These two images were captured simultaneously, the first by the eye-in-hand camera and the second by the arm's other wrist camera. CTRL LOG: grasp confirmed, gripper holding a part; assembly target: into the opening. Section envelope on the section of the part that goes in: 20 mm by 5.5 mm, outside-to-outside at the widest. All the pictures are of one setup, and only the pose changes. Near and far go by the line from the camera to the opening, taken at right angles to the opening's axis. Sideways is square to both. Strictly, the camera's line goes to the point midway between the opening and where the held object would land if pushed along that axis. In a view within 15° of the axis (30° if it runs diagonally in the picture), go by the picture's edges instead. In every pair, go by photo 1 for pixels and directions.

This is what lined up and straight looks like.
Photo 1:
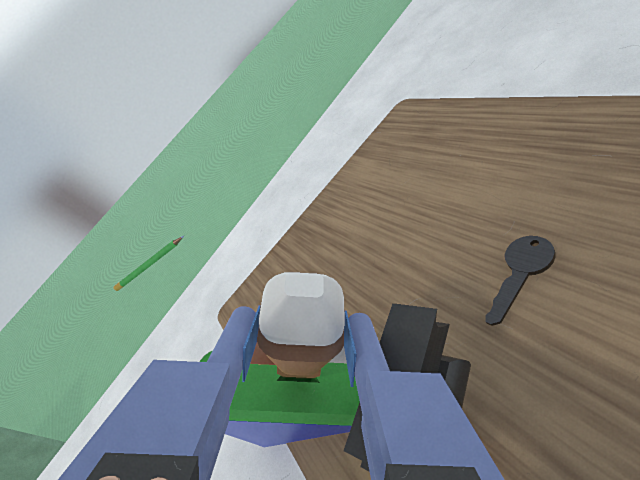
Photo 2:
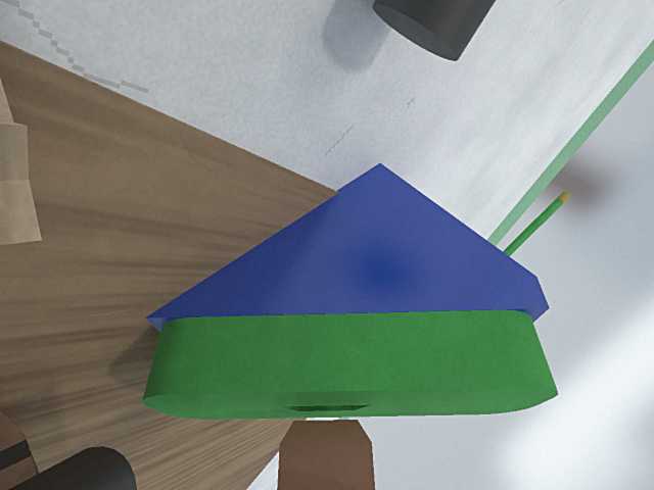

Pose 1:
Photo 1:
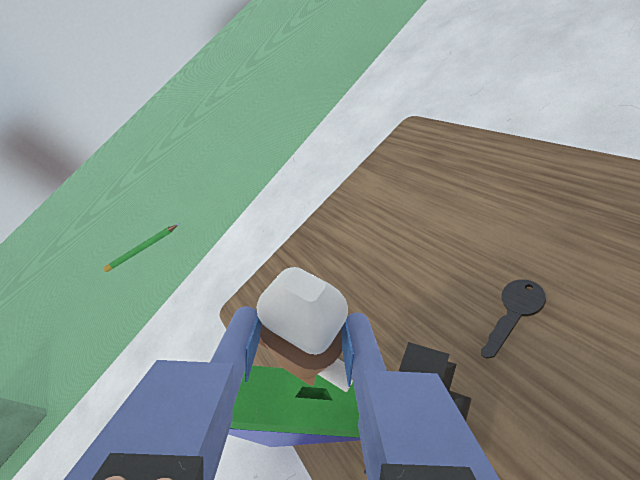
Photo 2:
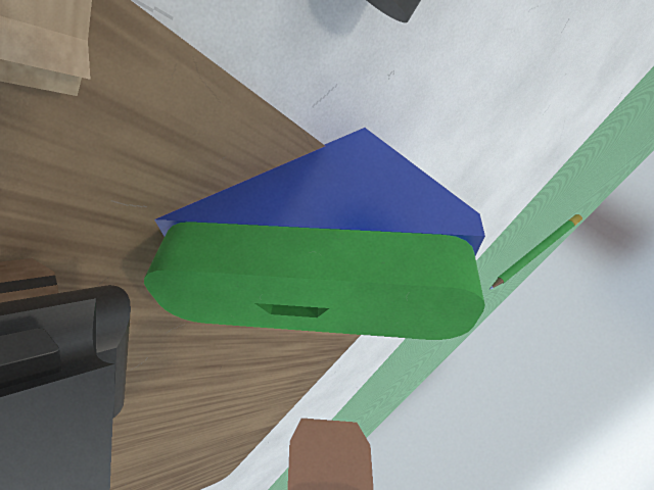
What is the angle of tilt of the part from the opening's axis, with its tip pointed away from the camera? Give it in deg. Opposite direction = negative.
-1.5

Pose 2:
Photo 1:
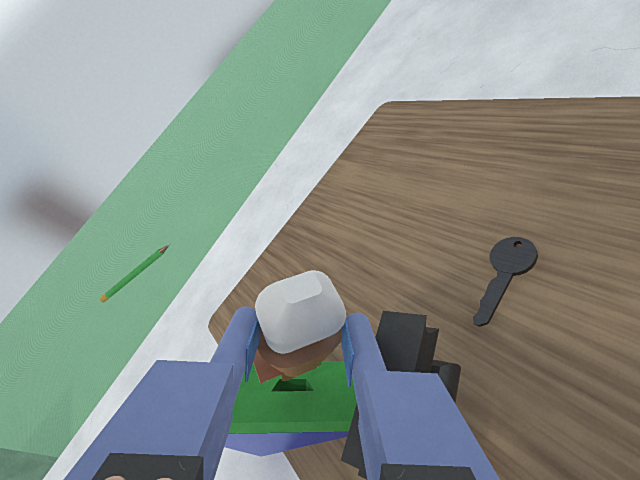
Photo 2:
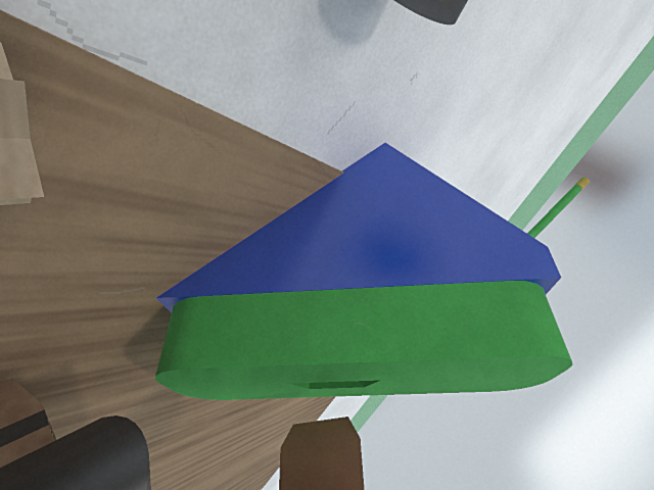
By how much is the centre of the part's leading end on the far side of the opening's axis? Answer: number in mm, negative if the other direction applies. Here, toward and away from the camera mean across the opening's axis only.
4
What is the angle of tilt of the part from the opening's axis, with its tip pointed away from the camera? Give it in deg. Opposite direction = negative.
1.8

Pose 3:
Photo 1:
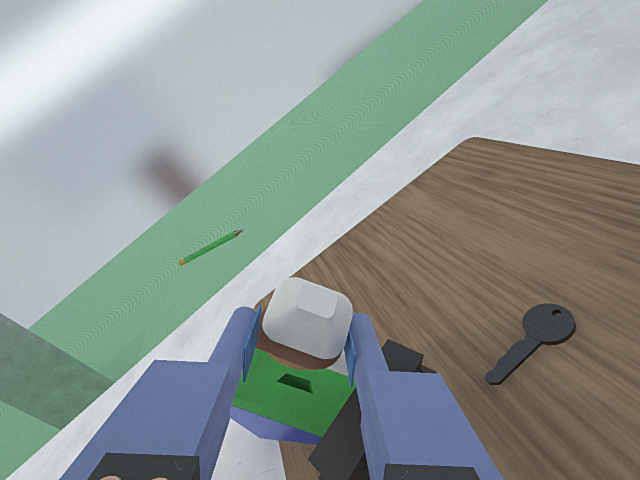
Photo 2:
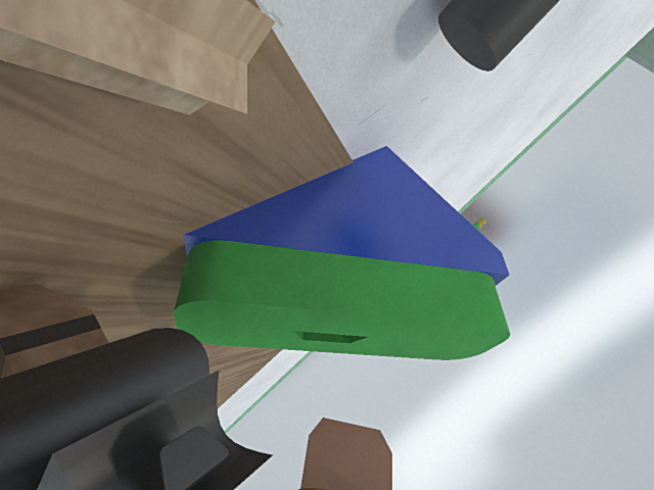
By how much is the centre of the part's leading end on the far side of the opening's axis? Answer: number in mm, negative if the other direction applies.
3
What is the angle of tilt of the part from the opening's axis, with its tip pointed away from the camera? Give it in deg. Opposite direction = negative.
9.3

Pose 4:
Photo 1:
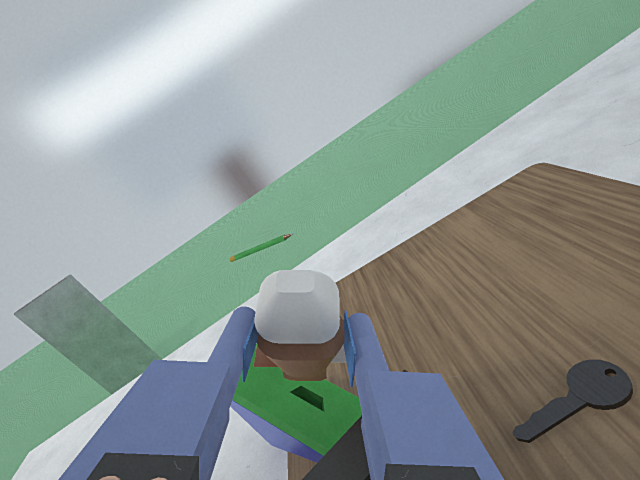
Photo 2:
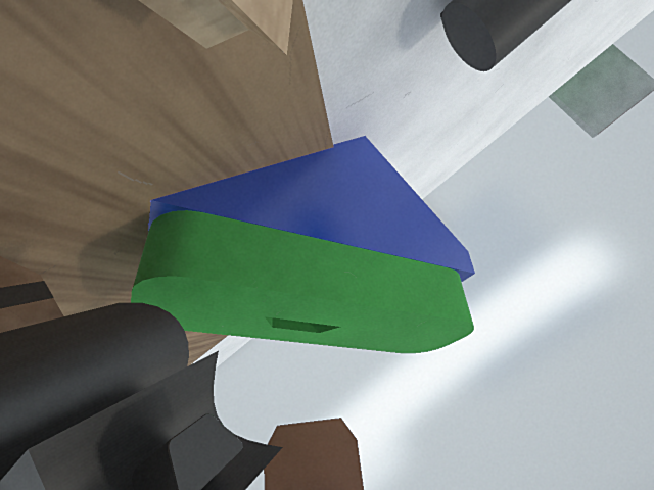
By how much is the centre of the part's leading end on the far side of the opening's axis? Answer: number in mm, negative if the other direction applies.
1
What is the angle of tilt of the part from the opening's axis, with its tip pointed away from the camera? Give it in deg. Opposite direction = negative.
-1.6

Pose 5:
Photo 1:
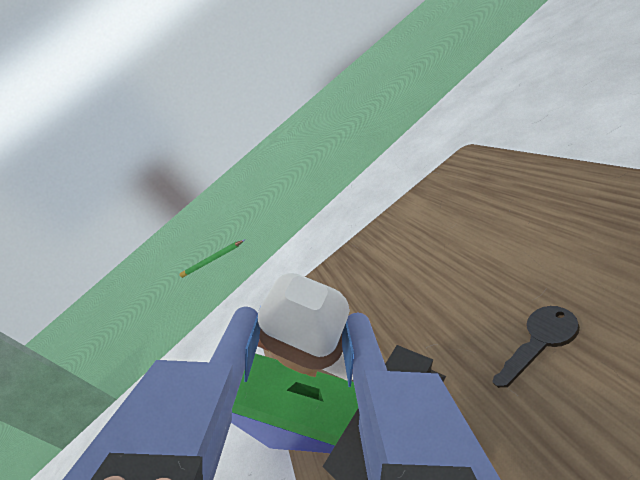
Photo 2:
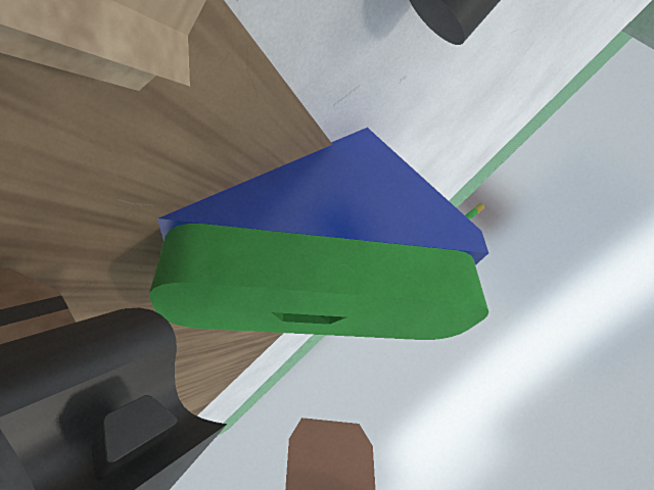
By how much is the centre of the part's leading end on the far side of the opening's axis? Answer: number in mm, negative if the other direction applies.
1
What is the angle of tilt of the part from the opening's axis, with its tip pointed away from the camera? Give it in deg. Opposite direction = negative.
6.5
